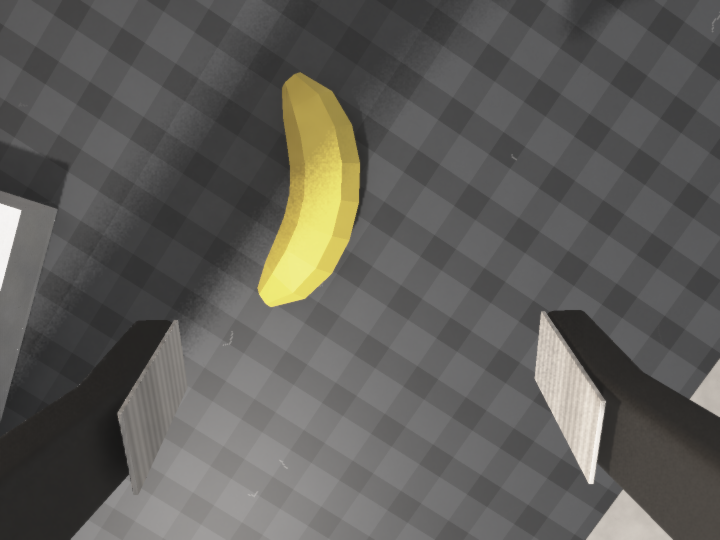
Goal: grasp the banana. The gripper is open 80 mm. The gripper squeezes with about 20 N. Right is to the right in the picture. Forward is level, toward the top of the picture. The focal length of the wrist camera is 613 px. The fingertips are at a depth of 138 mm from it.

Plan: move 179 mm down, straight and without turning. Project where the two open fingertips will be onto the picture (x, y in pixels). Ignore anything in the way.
[280, 266] and [436, 263]

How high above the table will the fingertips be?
-4 mm

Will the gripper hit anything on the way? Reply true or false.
true
